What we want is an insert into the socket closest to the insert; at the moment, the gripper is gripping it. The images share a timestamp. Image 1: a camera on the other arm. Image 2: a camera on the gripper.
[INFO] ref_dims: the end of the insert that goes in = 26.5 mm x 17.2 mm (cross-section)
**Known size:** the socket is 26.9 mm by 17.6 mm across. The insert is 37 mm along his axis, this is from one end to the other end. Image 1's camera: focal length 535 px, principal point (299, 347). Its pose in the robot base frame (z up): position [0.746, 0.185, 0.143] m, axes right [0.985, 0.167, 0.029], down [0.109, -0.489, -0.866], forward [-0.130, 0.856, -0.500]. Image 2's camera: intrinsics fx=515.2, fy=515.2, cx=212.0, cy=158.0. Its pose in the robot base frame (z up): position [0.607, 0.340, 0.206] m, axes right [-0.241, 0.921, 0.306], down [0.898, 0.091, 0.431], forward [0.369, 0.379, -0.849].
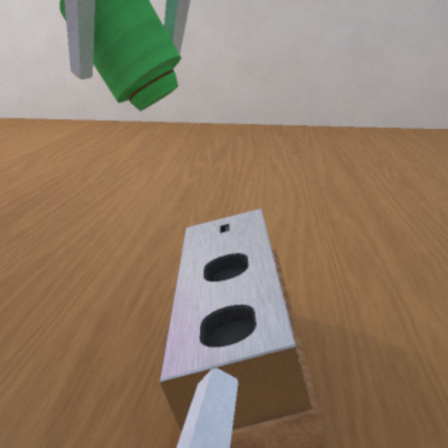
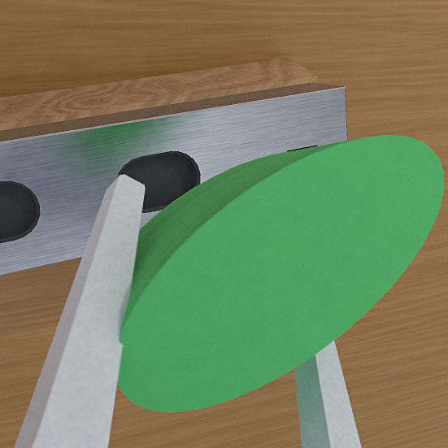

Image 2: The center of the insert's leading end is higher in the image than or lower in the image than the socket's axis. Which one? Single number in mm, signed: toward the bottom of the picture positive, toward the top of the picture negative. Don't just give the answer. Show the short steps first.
Leading end at (214, 240), socket at (159, 182)
Gap along the axis ≈ 67.7 mm
Pushed straight in, it lands at (154, 168)
Its miss has a component of 14.0 px toward the top of the picture
Scale that way ≈ 2.92 px/mm
Offset = 14.0 / 2.92 = 4.8 mm
Answer: -4.8

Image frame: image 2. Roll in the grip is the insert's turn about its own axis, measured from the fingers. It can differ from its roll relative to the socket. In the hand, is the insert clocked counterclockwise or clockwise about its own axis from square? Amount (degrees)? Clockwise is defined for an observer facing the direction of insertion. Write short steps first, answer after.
Across its leading end, its midline runs from (196, 209) to (231, 270)
Square in the fingers, that would run from (183, 225) to (243, 255)
So it's rolled about 33° clockwise
Answer: 33 deg clockwise

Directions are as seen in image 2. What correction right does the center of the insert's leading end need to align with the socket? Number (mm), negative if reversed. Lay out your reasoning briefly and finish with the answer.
Leading end at (214, 240), socket at (159, 182)
Gap along the axis ≈ 67.7 mm
Pushed straight in, it lands at (154, 168)
Its miss has a component of 4.1 px left
Scale that way ≈ 2.98 px/mm
Offset = 4.1 / 2.98 = 1.4 mm
Answer: 1.4

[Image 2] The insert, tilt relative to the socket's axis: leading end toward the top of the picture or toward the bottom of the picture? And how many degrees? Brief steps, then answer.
Leading end at (214, 240)
30 mm back along its center line: (278, 255)
If it were straight, that would be at (270, 309)
The difference has a component of 49.5 px toward the top of the picture
At about 6.05 px/mm, that's 49.5 / 6.05 = 8.2 mm
Its back end leans asin(8.2 / 30) = 16° that way, so its leading end points toward the bottom of the picture
Answer: 16 deg down

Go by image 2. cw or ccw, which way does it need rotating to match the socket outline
cw

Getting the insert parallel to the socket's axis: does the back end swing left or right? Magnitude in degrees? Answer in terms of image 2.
3 deg left

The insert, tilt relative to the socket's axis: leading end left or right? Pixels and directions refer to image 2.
Left

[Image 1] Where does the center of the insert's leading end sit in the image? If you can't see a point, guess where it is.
(158, 98)

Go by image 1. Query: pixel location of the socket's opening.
(225, 266)

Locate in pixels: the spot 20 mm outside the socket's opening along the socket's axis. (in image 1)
(211, 221)

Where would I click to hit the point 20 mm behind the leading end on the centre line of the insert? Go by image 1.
(124, 42)

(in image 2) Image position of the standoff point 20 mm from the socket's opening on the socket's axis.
(171, 198)

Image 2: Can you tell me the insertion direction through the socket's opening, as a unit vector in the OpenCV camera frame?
[-0.29, -0.20, 0.94]

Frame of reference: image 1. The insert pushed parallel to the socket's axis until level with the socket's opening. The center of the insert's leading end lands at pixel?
(214, 270)
